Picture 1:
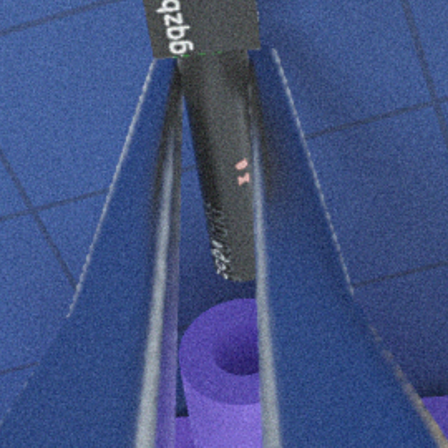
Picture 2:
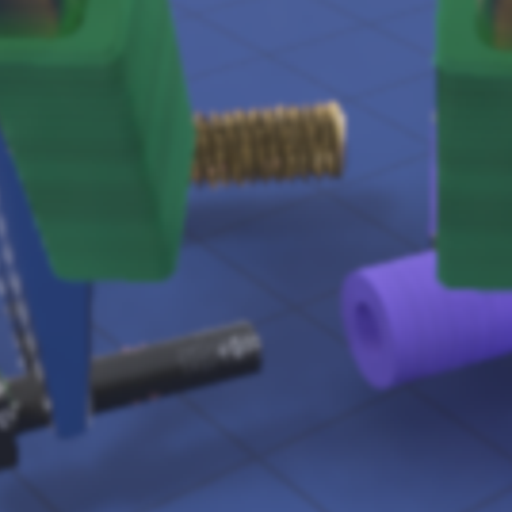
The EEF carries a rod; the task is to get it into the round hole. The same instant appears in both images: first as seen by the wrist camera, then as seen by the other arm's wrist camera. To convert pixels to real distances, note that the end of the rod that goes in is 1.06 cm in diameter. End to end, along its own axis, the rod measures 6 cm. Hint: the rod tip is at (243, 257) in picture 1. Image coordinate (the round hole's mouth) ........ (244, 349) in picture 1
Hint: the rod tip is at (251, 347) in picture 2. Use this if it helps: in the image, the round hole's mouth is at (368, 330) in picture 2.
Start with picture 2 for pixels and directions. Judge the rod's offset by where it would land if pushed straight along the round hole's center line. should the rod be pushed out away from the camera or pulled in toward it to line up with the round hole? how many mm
pulled in toward the camera, 1 mm
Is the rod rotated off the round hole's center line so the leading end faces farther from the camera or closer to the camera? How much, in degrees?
Farther, 1 degree
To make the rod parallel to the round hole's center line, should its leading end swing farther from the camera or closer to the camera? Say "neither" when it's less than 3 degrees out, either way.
neither
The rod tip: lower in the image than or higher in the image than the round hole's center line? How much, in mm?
Higher, 3 mm
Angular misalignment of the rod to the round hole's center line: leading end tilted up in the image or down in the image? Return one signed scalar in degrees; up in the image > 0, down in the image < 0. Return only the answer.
-1
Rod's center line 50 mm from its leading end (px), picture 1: (206, 18)
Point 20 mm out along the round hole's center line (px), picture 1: (233, 269)
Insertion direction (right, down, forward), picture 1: [0.11, 0.86, 0.50]
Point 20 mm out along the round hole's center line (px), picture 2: (277, 355)
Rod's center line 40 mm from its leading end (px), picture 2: (52, 397)
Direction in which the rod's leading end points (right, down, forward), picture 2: [0.87, -0.22, 0.45]
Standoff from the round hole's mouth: 24 mm
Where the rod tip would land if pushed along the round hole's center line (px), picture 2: (363, 317)
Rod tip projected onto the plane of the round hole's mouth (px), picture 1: (257, 356)
